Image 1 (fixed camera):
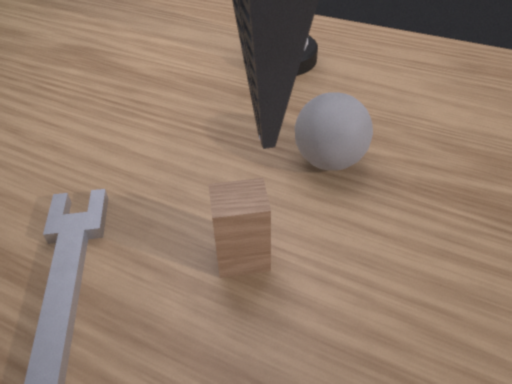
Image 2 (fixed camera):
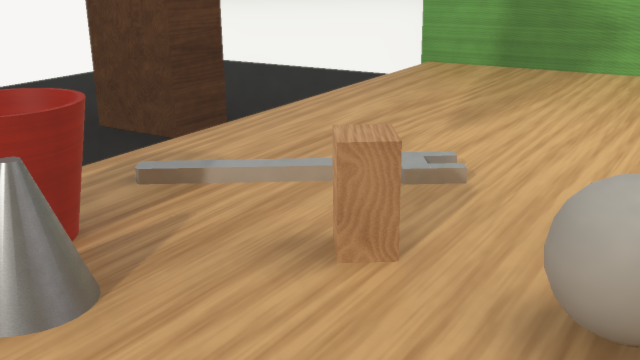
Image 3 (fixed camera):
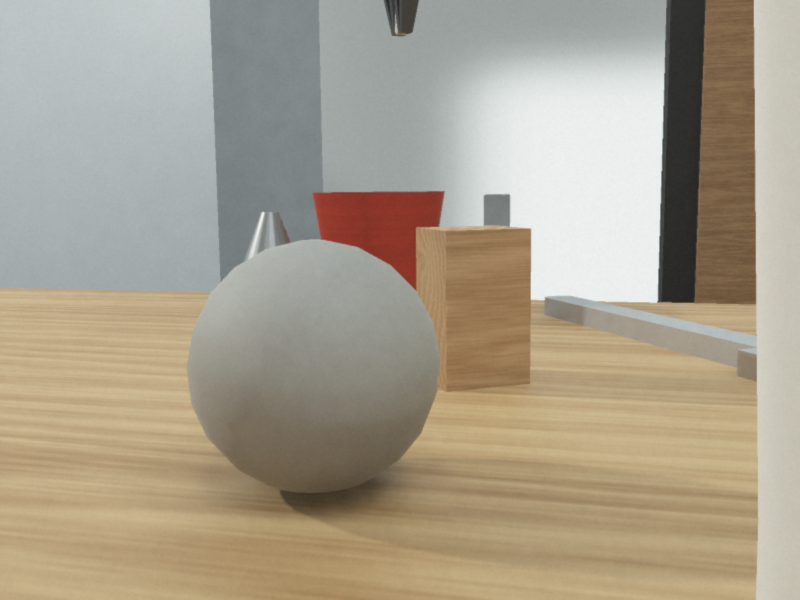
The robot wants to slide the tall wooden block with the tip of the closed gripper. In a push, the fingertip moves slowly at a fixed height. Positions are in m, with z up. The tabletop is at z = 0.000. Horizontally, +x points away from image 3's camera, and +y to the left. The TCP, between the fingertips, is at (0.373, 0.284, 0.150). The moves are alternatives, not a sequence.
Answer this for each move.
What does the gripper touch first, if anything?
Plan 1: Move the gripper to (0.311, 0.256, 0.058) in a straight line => The tall wooden block
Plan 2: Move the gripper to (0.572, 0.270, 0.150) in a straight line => Nothing
